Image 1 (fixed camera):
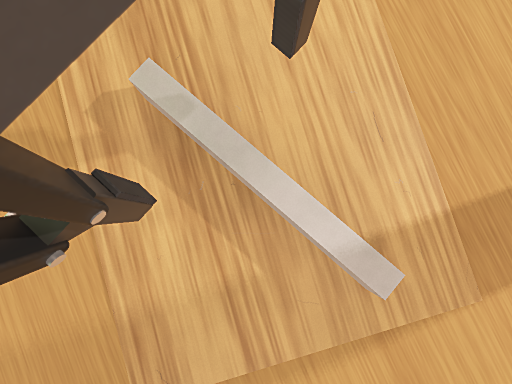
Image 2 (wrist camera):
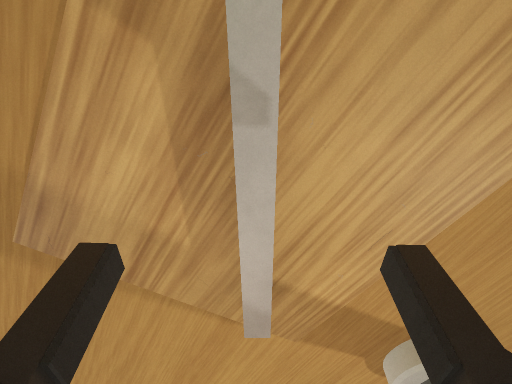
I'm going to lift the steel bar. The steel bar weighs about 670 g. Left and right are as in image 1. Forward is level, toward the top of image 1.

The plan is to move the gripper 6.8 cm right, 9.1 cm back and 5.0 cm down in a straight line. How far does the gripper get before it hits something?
All the way
